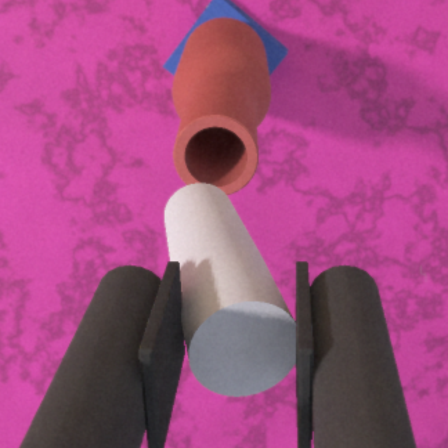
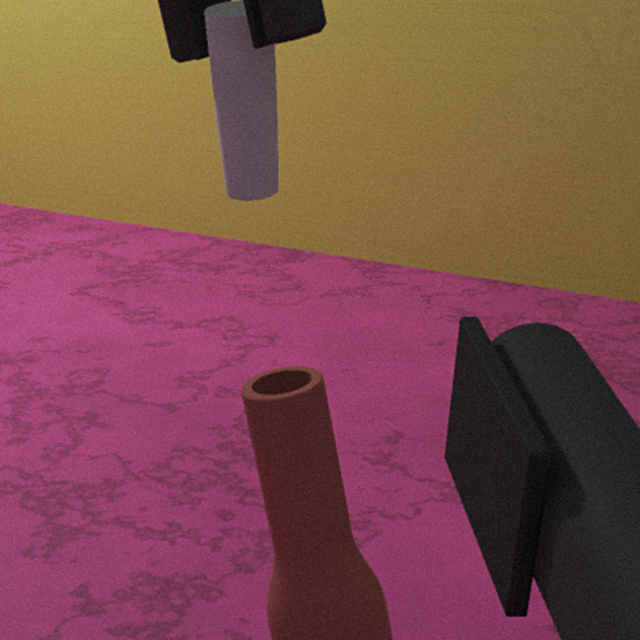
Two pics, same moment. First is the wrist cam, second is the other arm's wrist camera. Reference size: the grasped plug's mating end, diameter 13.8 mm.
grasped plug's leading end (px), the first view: (198, 215)
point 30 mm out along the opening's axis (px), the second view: (257, 261)
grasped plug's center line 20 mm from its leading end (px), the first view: (217, 269)
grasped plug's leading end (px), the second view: (252, 190)
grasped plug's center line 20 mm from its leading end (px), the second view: (246, 106)
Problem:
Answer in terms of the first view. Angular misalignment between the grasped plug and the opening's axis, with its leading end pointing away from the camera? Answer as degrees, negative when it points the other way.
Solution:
-1
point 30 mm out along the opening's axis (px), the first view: (211, 205)
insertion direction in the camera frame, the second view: [0.21, 0.93, 0.29]
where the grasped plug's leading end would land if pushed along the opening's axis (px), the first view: (208, 138)
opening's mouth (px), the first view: (216, 157)
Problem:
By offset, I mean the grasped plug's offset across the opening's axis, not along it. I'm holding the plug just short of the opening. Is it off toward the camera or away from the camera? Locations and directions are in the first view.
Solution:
It's off toward the camera.
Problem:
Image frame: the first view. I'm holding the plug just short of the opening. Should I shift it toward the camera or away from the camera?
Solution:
I should shift it away from the camera.
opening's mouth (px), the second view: (281, 382)
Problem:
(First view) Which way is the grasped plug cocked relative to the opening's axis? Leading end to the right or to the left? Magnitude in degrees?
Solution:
11° left
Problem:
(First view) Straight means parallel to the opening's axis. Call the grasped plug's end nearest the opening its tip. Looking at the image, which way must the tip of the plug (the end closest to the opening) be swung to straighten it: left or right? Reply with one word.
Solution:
right
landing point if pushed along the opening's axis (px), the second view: (288, 374)
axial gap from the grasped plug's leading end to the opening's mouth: 46 mm
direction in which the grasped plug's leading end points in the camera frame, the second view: [0.10, 0.89, 0.45]
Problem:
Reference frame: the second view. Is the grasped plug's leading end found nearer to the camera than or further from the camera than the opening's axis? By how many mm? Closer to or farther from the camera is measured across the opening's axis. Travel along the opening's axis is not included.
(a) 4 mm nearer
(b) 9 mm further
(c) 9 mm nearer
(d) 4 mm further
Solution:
d
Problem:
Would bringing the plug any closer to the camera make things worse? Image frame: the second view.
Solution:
No
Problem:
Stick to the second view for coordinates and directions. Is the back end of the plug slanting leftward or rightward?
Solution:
It slants rightward.
